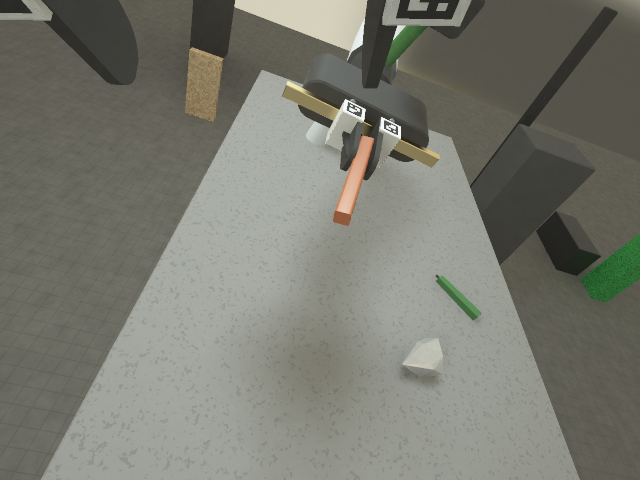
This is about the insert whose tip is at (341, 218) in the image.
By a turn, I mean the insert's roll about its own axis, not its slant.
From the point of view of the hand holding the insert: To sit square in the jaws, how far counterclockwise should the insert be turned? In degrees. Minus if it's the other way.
+17.6
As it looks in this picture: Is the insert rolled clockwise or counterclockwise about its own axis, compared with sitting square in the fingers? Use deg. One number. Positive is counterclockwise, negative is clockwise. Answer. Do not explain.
+17.6
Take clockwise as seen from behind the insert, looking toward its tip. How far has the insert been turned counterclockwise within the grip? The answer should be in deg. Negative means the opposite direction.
-17.6
